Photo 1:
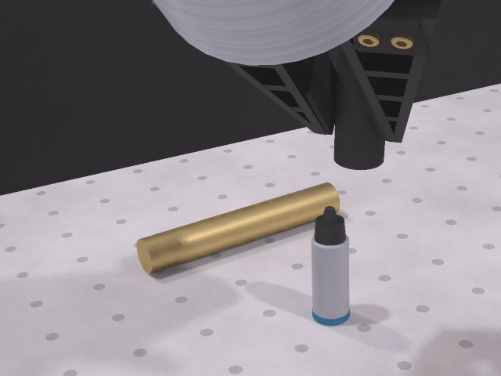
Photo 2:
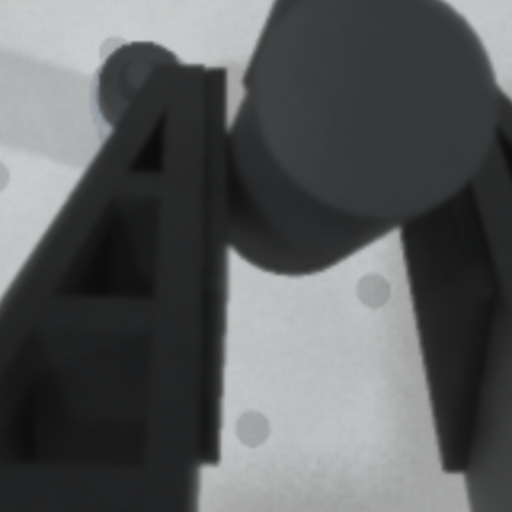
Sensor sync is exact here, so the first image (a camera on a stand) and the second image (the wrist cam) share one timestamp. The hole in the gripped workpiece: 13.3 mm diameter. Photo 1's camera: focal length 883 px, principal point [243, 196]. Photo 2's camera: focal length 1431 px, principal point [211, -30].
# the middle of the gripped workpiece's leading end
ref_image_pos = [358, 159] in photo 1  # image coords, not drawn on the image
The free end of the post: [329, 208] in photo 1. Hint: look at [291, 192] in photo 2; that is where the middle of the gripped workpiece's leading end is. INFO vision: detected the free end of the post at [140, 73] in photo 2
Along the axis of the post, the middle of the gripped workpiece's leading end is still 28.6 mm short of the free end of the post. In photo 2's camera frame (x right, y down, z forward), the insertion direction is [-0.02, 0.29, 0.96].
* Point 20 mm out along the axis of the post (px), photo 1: [329, 157]
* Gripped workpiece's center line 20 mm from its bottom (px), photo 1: [361, 102]
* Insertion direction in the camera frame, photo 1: [0.05, 0.90, 0.43]
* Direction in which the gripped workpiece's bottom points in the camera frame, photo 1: [0.02, 0.89, 0.45]
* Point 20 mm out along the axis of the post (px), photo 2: [135, 31]
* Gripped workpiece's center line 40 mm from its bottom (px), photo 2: [357, 117]
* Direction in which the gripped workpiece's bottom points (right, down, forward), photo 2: [-0.06, 0.28, 0.96]
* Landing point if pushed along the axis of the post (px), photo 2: [273, 227]
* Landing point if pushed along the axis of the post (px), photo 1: [358, 237]

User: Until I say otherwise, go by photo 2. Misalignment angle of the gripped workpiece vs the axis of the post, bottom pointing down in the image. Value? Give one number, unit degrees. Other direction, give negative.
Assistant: 0

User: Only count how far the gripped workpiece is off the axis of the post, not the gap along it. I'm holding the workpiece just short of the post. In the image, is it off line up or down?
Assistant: down

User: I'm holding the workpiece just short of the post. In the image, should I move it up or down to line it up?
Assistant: up

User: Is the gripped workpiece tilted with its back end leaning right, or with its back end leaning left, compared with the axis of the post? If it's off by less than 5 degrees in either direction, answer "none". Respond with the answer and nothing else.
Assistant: none

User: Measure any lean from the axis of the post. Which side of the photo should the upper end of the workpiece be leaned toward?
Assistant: The left.

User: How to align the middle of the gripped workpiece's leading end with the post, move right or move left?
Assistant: Left

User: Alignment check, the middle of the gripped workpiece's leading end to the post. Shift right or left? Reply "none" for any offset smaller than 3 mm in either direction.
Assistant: Left
